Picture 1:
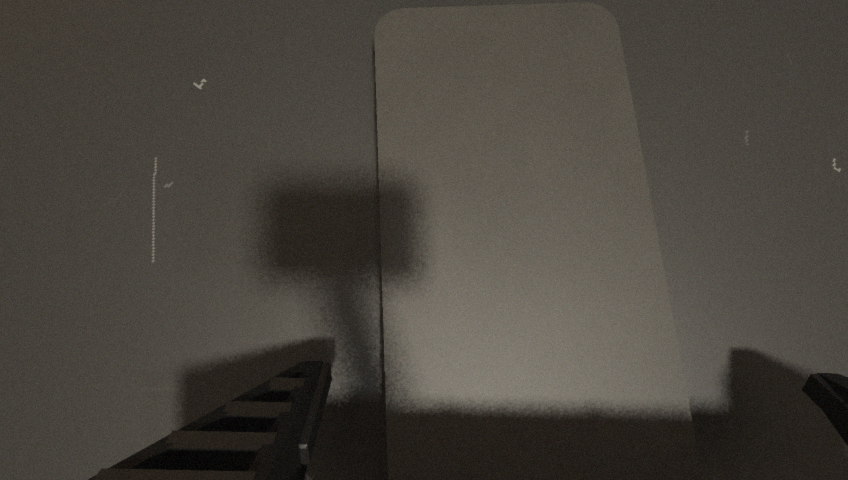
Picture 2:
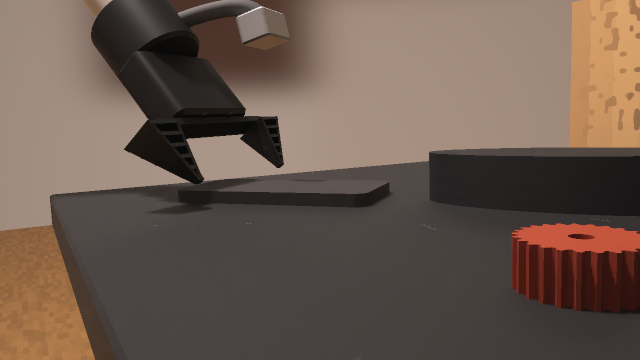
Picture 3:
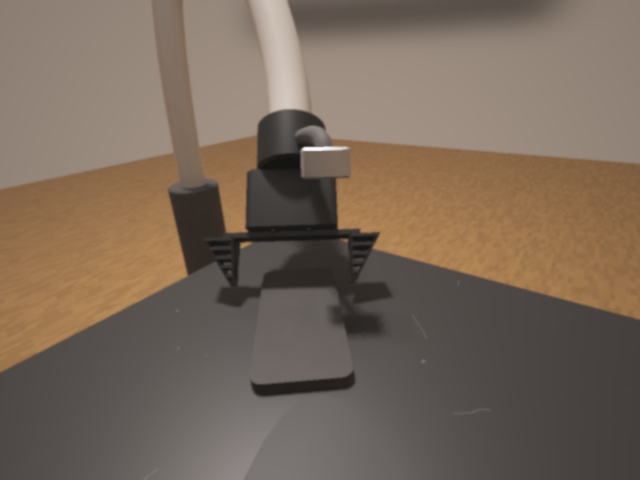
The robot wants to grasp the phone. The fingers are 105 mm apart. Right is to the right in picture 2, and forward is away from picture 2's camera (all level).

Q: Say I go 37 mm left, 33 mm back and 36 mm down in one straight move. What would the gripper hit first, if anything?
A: The phone
